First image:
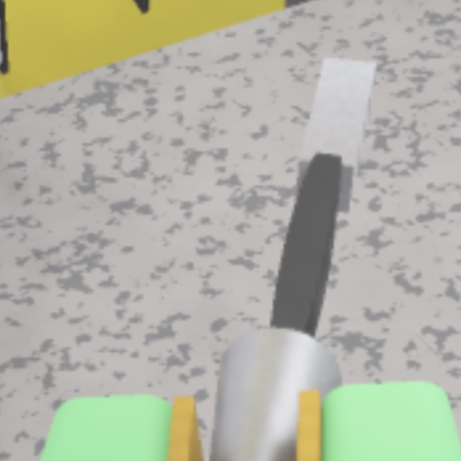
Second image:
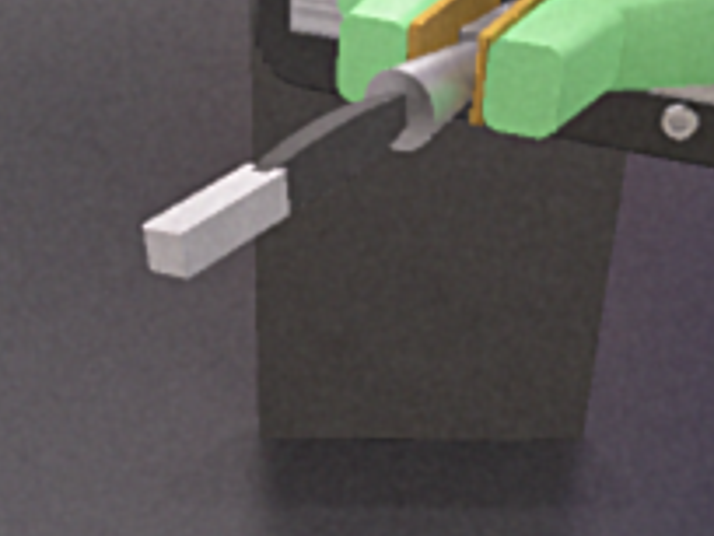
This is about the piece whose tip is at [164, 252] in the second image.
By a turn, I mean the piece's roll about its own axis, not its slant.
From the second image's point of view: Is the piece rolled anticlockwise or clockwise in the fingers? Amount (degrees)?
Anticlockwise, 8°
